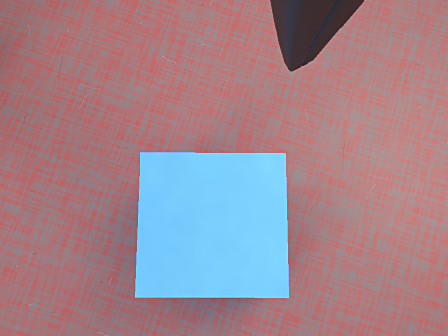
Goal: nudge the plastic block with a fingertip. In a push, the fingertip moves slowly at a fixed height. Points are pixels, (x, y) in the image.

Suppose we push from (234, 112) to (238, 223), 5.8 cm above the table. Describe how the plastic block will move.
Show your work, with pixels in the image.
In the image, it goes mostly down.
The center of mass is at (214, 228). Projected to the push's height, it's at (212, 223).
The push's line passes right of the center of mass.
Pushing down, right of the center of mass, turns it clockwise.
Answer: It slides, and turns clockwise by about 20° (seen from above).
